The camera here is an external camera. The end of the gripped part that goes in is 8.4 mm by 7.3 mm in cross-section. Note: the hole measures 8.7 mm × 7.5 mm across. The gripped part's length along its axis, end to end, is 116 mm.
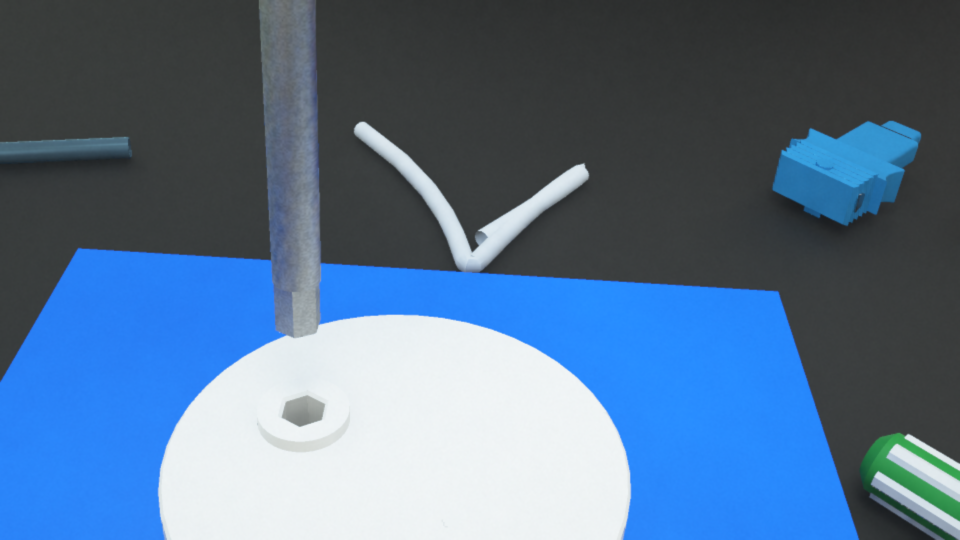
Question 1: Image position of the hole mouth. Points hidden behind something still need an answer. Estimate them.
(303, 408)

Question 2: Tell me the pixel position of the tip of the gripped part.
(298, 327)

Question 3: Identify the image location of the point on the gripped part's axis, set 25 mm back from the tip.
(294, 202)

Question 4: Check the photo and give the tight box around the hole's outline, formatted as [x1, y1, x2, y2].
[281, 393, 324, 423]

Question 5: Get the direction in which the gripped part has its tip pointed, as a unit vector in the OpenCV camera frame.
[-0.06, 0.86, 0.50]

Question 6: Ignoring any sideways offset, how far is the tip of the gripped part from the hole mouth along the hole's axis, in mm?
16.8 mm

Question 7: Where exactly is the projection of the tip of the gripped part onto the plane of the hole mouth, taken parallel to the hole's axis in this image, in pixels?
(302, 396)

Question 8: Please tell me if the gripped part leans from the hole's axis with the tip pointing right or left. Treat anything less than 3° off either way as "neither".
neither

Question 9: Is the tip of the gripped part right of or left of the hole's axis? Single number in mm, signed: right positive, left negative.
-0.1

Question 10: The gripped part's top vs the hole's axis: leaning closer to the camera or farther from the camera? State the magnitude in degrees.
6° farther

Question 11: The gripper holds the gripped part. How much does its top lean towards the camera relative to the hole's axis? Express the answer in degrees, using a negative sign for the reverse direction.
-6

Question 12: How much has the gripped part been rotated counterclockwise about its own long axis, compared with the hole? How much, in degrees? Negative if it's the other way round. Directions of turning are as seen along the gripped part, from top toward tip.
-1

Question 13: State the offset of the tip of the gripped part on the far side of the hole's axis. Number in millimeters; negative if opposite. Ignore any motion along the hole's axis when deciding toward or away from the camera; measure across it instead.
3.2

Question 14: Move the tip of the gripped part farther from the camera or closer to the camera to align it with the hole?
closer
